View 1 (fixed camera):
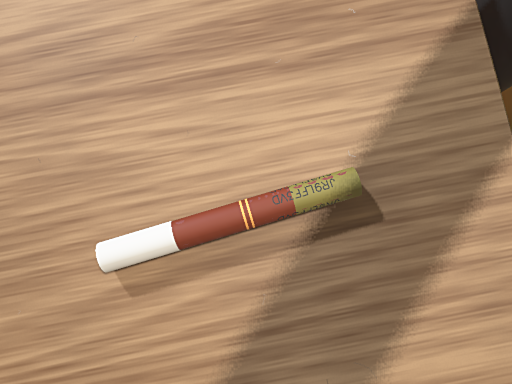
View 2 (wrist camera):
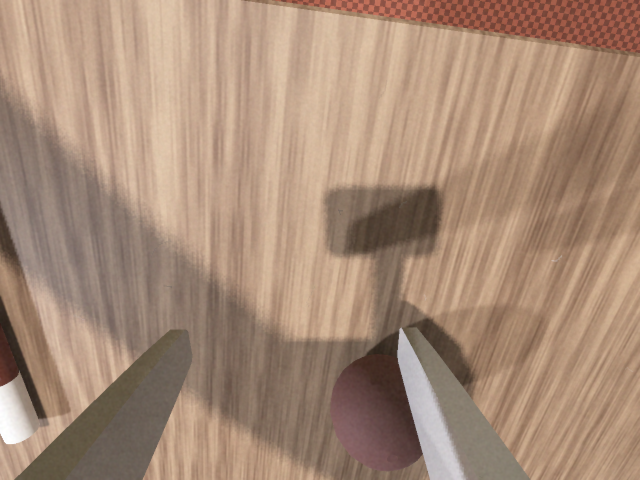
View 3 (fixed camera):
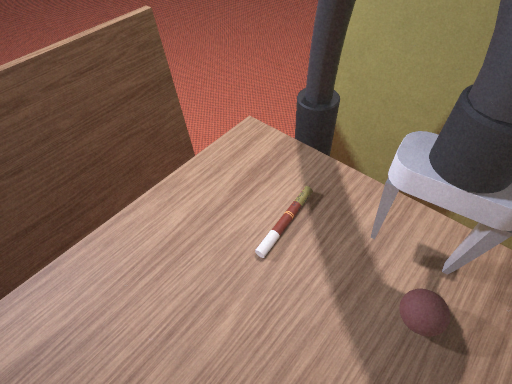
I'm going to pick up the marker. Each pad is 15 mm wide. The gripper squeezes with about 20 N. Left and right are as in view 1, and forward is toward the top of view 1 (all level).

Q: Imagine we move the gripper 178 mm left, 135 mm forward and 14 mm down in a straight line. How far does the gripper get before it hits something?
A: All the way
